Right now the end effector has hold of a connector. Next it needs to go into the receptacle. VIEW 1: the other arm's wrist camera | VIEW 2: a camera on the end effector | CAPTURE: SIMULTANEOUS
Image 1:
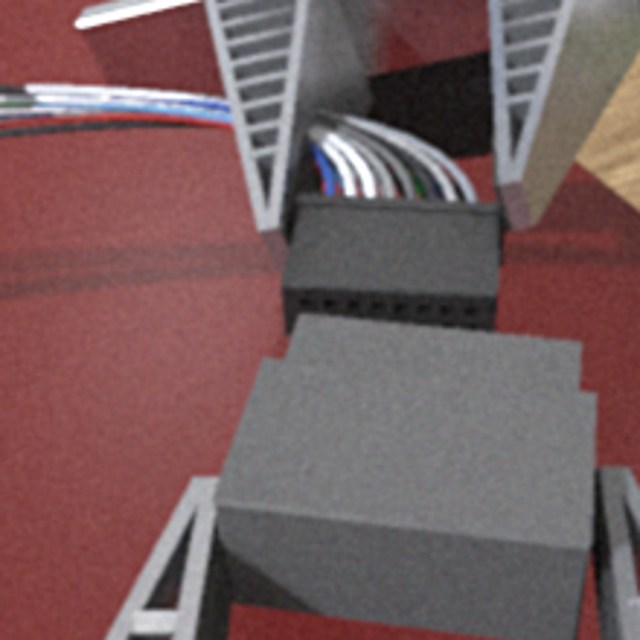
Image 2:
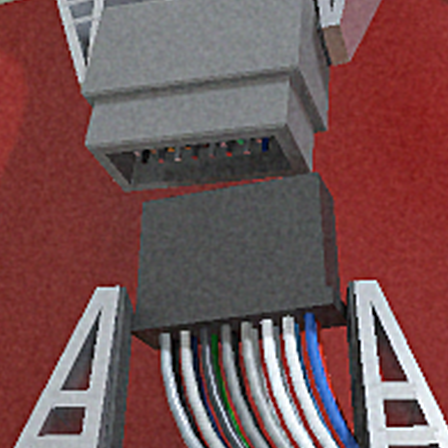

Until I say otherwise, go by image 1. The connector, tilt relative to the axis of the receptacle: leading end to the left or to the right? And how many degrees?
right, 4°

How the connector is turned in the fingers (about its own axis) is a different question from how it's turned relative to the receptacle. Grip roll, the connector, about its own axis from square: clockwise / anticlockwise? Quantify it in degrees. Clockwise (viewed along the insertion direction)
anticlockwise, 17°

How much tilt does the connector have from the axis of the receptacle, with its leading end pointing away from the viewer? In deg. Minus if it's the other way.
-5

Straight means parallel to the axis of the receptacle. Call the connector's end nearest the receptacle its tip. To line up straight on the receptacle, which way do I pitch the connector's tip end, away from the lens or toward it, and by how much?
Away from the lens, 5°
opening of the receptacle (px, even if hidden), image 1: [439, 368]
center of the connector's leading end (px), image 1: [388, 317]
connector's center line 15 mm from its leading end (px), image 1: [400, 233]
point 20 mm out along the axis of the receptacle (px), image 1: [462, 240]
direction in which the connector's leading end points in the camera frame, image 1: [-0.05, 0.55, -0.84]
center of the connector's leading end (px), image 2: [238, 198]
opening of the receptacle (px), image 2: [198, 161]
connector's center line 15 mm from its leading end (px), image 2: [239, 314]
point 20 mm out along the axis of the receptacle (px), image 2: [178, 304]
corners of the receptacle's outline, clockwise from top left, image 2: [104, 154], [274, 135], [292, 169], [130, 184]
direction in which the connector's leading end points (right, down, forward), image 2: [-0.03, -0.83, 0.56]
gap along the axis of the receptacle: 6 mm
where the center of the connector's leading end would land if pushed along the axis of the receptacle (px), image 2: [242, 156]
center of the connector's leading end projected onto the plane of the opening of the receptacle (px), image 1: [378, 360]

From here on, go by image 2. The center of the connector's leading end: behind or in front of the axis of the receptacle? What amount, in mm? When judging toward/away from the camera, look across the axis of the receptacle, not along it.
in front, 3 mm
